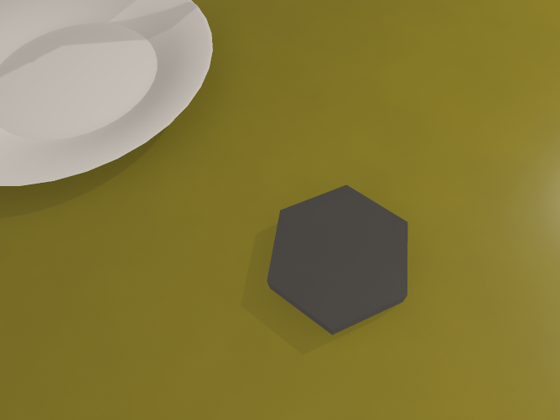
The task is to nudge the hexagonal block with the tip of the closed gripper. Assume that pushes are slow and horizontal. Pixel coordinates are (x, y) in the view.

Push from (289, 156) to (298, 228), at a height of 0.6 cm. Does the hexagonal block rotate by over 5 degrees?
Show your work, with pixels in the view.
In the view, it goes mostly down.
The center of mass is at (339, 254).
The push's line passes left of the center of mass.
Pushing down, left of the center of mass, turns it counterclockwise.
Answer: Yes
